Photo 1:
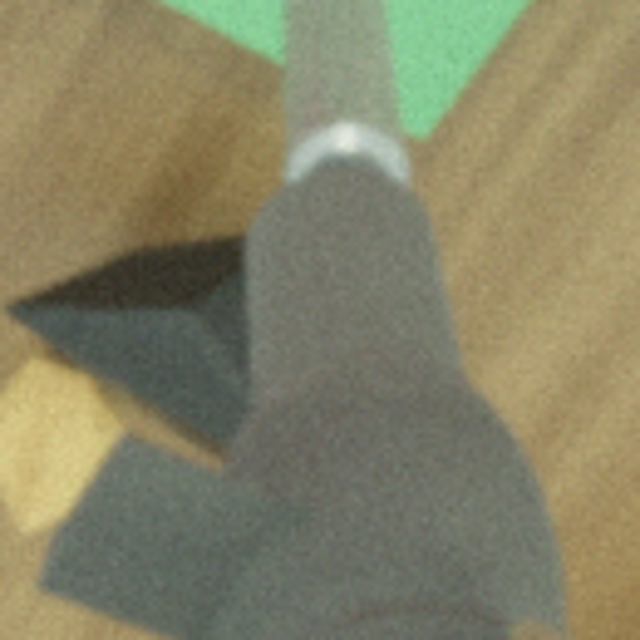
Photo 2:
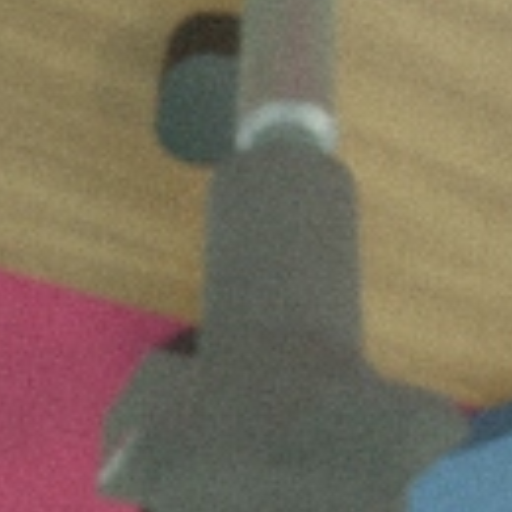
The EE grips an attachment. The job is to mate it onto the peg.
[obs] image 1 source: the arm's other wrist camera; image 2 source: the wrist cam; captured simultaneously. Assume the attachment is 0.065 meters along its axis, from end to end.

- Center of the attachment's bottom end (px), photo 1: (341, 244)
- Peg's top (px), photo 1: (347, 188)
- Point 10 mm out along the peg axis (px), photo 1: (354, 275)
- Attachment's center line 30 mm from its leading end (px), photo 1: (385, 587)
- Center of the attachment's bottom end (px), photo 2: (282, 192)
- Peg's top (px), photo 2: (287, 149)
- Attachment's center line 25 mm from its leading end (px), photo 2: (281, 435)
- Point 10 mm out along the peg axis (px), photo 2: (286, 231)
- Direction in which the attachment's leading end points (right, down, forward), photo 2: [0.01, -0.83, 0.55]
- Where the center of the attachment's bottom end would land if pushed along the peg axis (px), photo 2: (283, 143)
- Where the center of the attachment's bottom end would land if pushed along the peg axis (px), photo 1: (337, 192)

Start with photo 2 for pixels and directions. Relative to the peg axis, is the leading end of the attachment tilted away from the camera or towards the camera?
Towards

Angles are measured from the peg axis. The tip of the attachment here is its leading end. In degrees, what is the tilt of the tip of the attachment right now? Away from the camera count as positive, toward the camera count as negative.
-2°
